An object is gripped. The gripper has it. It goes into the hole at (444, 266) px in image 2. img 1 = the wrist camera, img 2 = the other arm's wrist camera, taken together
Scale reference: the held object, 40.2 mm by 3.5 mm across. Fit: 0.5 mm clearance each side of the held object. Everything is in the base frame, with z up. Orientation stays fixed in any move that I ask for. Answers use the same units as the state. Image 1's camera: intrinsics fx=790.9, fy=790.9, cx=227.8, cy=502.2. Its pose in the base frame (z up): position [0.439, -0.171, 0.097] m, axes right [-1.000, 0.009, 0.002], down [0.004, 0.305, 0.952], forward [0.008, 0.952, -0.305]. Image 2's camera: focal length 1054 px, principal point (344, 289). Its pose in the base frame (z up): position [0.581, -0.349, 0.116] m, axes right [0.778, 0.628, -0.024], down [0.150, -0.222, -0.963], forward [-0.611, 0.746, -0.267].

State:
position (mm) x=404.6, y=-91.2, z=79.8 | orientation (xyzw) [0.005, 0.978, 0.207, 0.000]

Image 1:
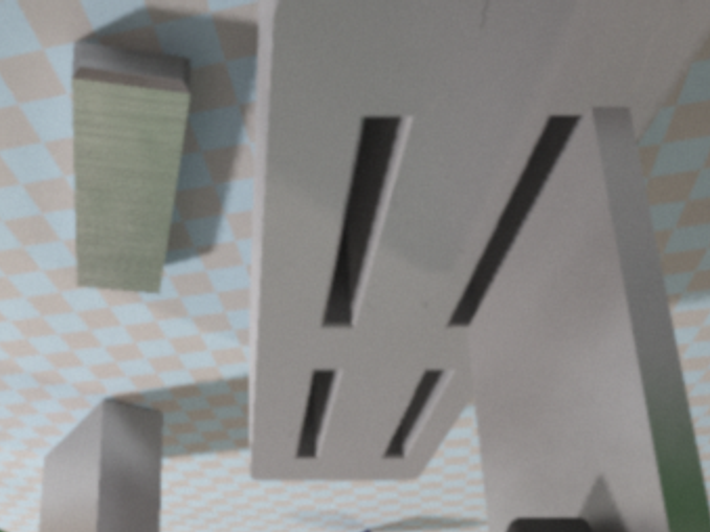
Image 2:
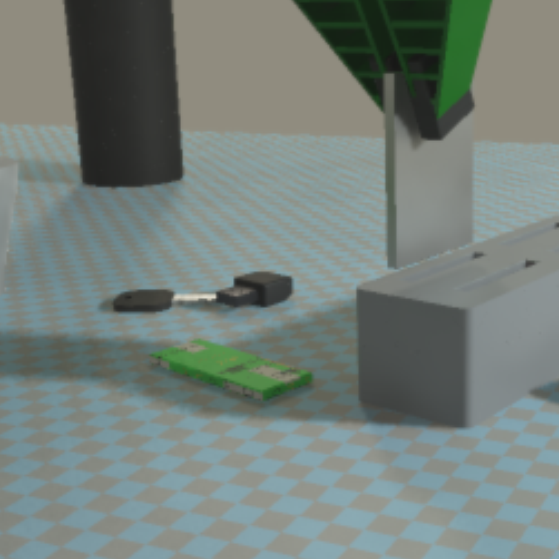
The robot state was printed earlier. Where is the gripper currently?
x=404.6, y=-91.2, z=79.8
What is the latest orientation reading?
[0.005, 0.978, 0.207, 0.000]
